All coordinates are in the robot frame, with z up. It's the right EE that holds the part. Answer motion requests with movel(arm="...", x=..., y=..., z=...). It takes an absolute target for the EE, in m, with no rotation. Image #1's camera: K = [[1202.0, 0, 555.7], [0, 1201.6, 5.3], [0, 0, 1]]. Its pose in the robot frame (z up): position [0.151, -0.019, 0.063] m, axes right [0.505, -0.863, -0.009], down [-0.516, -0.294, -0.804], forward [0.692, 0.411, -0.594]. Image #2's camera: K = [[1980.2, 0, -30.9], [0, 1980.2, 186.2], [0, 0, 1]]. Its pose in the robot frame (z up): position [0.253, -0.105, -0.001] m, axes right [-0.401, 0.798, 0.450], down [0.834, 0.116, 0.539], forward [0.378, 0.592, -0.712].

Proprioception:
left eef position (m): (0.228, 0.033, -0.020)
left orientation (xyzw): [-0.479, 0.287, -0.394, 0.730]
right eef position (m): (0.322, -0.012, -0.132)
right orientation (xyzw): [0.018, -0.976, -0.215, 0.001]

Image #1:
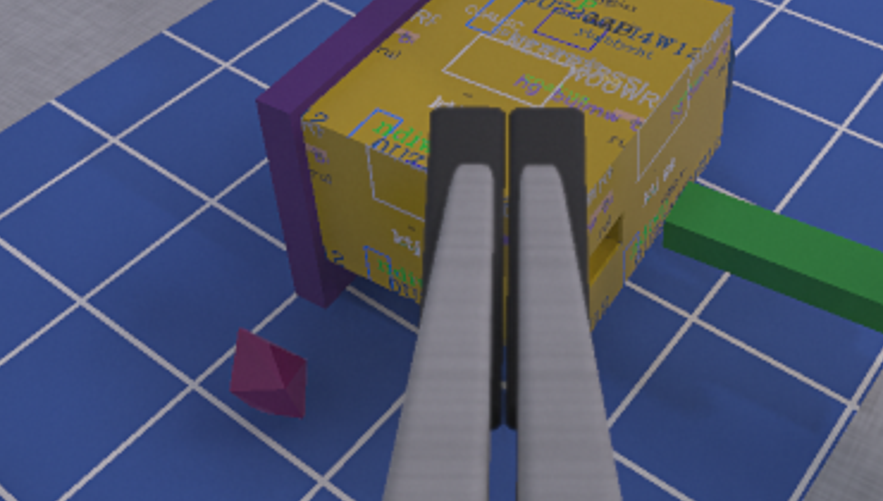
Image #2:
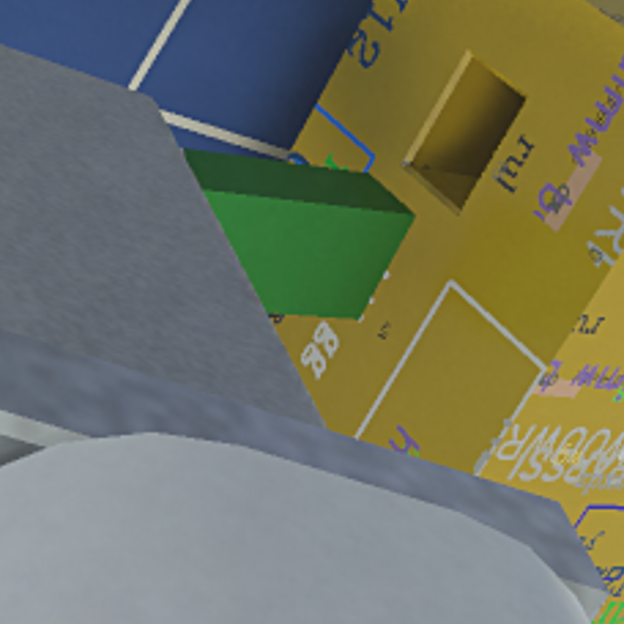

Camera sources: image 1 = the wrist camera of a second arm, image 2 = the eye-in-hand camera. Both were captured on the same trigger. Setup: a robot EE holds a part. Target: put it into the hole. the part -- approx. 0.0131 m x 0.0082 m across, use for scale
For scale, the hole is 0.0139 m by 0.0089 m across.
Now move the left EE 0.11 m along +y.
movel(arm="left", x=0.228, y=0.143, z=-0.020)
